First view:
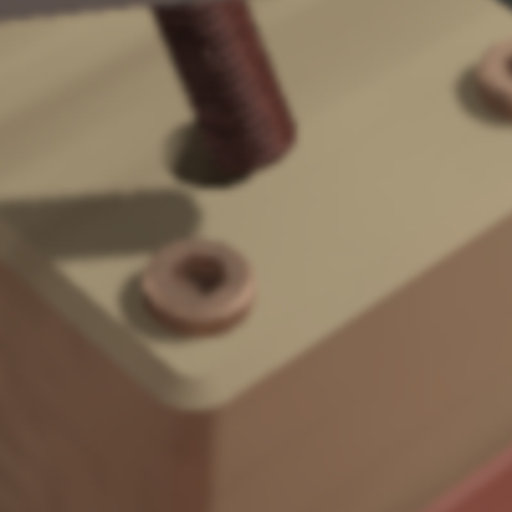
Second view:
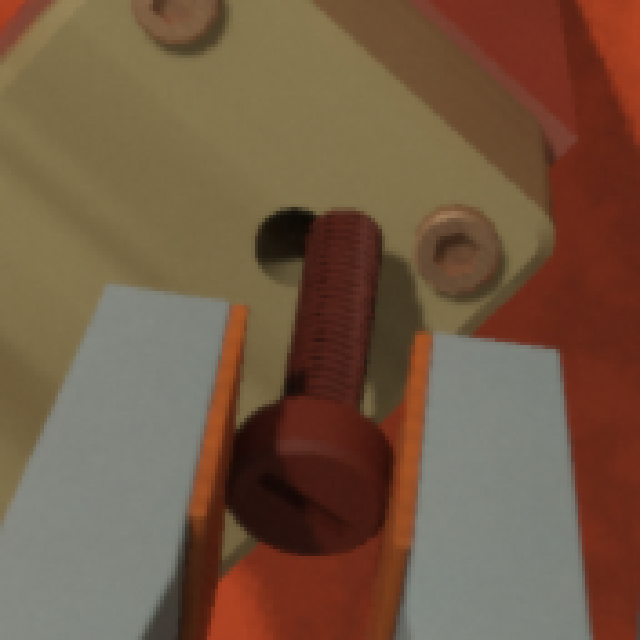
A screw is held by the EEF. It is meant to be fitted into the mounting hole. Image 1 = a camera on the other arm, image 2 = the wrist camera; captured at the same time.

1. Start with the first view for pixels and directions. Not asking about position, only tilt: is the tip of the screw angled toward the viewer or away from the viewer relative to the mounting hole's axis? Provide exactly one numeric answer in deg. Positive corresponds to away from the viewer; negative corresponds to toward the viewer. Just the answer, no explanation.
-4

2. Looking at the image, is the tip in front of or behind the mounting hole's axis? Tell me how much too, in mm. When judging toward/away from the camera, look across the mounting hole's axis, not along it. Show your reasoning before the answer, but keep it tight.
The first view: tip at (255, 145), mounting hole at (211, 153)
The second view: tip at (346, 235), mounting hole at (295, 247)
Let g be the gap along the axis, d the offset away from the first view's camera, and s the offset to the right in the first view
s ≈ 2.3 mm
In the first view it looks 0.6 mm out along the axis: 0.72 g + 0.69 d - 0.01 s = 0.6
In the second view it looks 3.1 mm across the axis (right is positive): -0.96 d - 0.27 s = 3.1
Solving: g = 4.6 mm, d = -3.9 mm
So: 3.9 mm in front

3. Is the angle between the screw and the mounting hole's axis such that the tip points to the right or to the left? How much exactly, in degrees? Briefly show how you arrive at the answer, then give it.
Tip at (255, 145)
10 mm back along its center line: (196, 0)
If it were straight, that would be at (264, 3)
The difference has a component of 68.5 px to the left
At about 19.7 px/mm, that's 68.5 / 19.7 = 3.5 mm
Its back end leans asin(3.5 / 10) = 20° that way, so its tip points to the right
So: 20° right
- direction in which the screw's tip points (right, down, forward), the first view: [0.30, 0.75, 0.59]
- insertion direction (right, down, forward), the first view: [-0.05, 0.73, 0.68]
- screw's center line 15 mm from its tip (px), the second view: (322, 395)
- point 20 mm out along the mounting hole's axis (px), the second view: (268, 361)
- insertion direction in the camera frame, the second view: [0.07, -0.27, 0.96]
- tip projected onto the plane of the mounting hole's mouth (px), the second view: (350, 213)
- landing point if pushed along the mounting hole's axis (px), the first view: (251, 205)

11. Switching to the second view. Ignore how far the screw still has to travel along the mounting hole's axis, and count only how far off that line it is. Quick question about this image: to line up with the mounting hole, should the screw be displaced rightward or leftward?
It should be displaced leftward.

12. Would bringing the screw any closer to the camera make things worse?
Yes

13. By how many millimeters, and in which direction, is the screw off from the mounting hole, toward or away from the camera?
3.2 mm toward the camera
